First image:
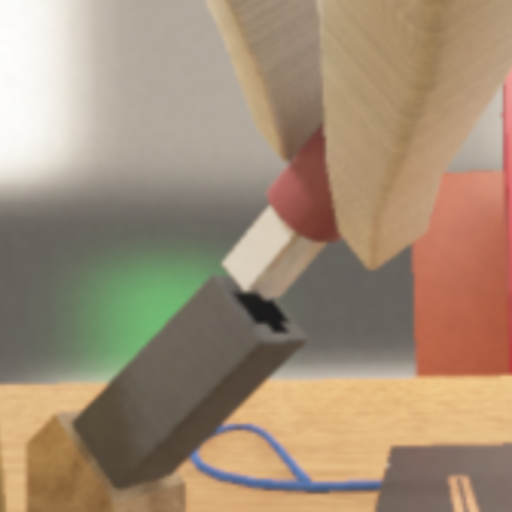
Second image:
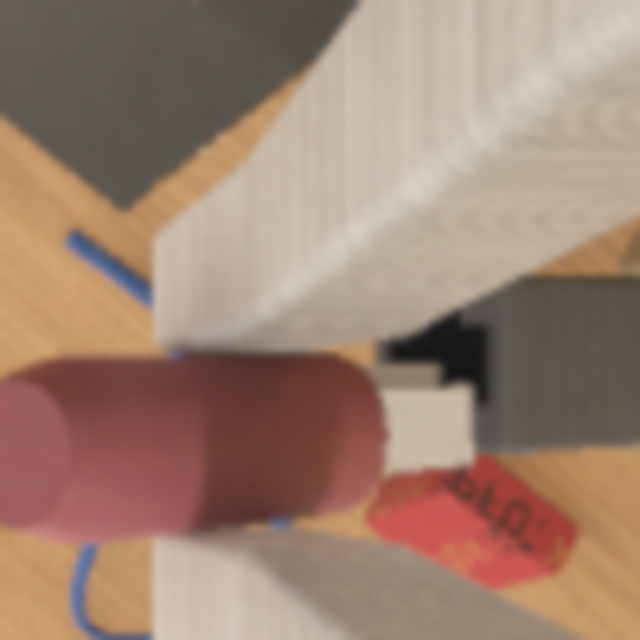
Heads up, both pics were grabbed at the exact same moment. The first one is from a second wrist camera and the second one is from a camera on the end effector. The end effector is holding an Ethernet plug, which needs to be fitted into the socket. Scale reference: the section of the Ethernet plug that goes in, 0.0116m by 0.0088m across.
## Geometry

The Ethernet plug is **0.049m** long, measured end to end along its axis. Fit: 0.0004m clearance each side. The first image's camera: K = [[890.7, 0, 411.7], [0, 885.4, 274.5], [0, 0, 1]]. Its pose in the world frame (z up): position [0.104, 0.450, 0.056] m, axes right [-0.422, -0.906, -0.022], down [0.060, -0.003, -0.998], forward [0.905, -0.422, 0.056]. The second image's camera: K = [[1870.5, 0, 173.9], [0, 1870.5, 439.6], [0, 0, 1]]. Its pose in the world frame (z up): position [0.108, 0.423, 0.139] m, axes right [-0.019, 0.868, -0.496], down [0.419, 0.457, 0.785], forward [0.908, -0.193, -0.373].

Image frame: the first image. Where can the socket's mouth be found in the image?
(262, 307)

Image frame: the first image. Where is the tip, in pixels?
(252, 275)

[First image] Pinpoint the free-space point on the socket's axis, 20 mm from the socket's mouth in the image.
(339, 229)

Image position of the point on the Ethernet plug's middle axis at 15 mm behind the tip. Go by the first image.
(303, 216)

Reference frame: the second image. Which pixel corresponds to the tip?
(417, 426)

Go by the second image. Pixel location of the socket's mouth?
(436, 363)

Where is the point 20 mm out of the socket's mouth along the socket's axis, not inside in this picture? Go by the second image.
(271, 366)

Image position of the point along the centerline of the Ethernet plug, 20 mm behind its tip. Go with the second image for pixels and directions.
(275, 436)

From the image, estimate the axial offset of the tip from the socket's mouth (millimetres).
2

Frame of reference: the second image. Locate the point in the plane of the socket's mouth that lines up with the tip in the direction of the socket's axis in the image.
(436, 425)

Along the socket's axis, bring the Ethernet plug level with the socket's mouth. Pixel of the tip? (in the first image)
(244, 284)

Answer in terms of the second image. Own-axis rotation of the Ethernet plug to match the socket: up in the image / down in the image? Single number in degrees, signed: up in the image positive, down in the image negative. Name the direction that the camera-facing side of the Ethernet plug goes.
-2

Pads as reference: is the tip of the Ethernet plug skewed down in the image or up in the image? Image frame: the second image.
up

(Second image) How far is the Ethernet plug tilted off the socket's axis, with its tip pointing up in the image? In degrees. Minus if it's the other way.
0

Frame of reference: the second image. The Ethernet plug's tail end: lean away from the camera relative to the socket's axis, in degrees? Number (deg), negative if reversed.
-8

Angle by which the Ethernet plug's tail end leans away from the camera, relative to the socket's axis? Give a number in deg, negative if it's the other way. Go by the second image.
-8

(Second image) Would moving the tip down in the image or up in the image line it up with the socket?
up

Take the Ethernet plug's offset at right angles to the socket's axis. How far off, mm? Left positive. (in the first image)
5 mm
